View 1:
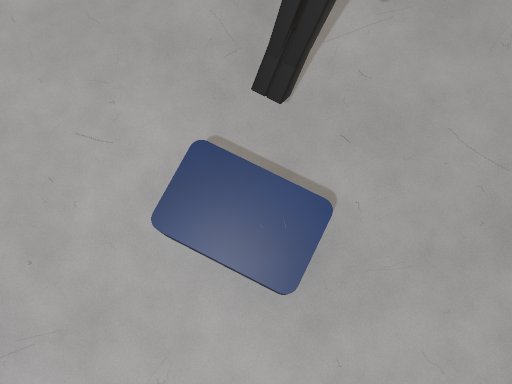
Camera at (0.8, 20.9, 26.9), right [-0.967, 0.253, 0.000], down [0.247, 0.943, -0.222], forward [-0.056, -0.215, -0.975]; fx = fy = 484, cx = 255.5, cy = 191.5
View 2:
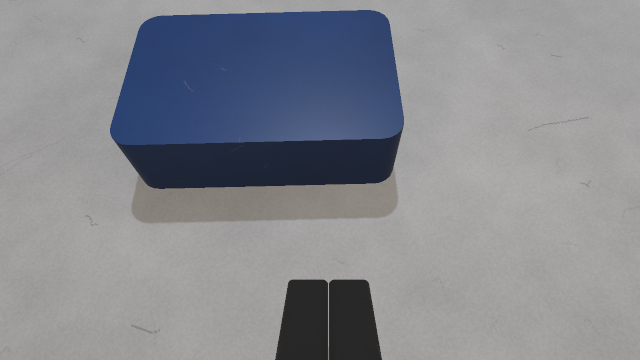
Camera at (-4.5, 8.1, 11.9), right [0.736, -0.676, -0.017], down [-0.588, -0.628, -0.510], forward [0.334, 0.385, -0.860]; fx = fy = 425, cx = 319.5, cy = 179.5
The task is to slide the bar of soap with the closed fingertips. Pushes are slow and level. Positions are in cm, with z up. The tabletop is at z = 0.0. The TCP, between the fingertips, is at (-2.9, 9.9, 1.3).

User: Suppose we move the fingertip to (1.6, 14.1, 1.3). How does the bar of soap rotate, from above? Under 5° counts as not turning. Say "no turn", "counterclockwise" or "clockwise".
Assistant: counterclockwise
